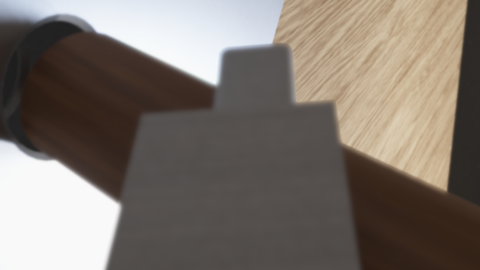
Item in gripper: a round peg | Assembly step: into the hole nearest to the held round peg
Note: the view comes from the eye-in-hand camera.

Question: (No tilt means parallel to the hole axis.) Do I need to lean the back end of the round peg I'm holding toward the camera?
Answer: No.
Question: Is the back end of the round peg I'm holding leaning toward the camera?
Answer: Yes.
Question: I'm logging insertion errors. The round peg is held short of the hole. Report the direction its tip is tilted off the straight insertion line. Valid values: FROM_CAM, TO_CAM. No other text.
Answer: FROM_CAM
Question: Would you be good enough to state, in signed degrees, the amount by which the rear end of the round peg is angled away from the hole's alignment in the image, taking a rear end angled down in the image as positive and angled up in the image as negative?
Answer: +12°
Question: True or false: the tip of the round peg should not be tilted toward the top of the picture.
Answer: True
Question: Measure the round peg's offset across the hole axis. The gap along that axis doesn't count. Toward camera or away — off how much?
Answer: 0.9 mm away from the camera.
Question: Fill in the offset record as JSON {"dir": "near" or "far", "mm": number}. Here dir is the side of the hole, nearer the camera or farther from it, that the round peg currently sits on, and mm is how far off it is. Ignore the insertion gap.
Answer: {"dir": "far", "mm": 0.9}
